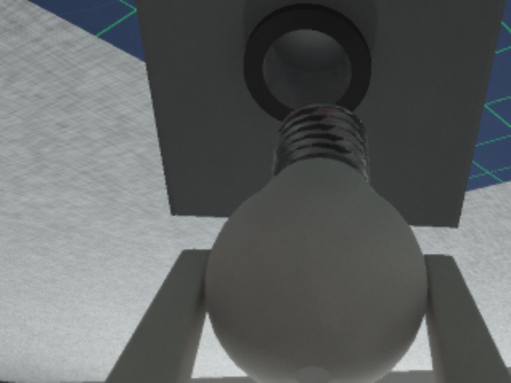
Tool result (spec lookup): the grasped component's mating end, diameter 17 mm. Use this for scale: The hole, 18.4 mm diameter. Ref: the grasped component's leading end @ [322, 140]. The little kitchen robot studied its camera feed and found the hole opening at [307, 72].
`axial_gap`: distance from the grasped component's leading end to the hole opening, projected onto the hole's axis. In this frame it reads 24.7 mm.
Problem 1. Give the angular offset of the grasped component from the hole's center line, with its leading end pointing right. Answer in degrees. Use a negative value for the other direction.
-1
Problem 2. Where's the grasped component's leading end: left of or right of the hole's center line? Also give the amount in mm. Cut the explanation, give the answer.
4.1 mm right
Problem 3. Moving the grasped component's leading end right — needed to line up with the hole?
No
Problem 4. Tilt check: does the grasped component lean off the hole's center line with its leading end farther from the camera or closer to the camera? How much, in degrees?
1 degree closer
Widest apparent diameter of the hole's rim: 89 px
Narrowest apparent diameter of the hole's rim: 81 px
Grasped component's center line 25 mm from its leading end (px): [318, 233]
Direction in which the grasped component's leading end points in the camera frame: [0.01, -0.72, 0.69]
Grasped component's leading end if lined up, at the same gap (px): [299, 139]
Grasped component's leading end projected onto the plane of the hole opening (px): [326, 73]
